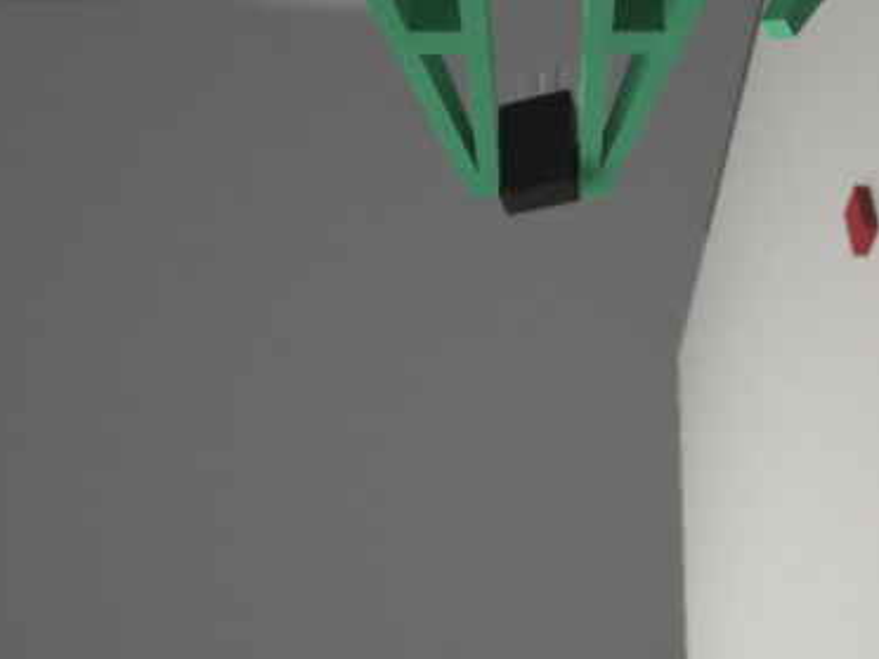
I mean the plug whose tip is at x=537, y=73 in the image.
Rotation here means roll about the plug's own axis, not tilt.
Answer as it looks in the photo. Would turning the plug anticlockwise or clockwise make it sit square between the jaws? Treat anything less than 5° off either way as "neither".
clockwise
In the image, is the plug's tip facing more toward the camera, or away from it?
away
